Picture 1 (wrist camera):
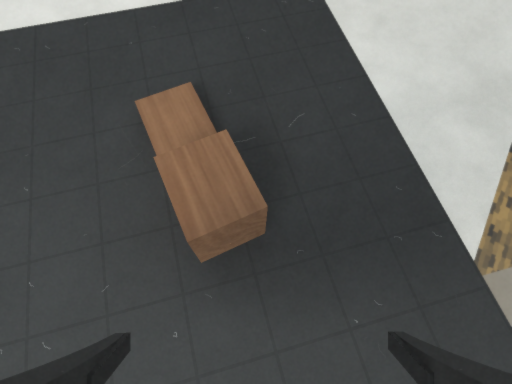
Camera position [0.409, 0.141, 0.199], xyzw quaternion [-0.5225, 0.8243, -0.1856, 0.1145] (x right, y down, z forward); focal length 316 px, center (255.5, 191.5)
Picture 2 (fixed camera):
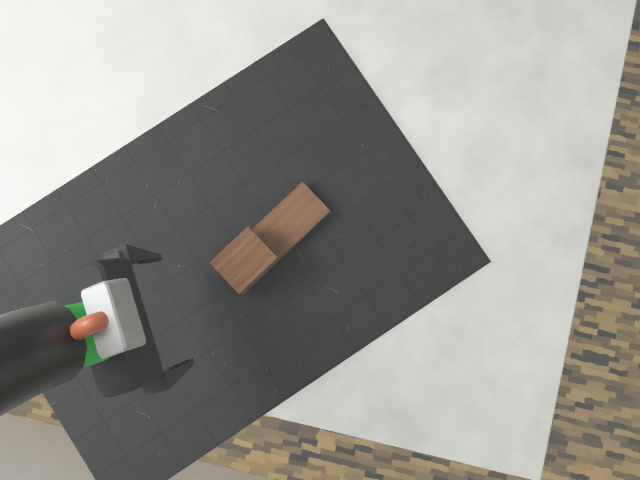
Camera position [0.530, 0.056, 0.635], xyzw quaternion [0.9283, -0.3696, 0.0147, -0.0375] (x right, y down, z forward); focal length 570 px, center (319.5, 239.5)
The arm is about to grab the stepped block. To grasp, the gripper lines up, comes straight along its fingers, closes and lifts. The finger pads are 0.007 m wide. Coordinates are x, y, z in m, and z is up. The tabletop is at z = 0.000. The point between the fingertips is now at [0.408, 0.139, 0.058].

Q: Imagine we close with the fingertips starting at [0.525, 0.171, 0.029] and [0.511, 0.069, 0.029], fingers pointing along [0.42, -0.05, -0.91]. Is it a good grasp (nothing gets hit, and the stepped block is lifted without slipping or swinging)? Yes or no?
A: Yes
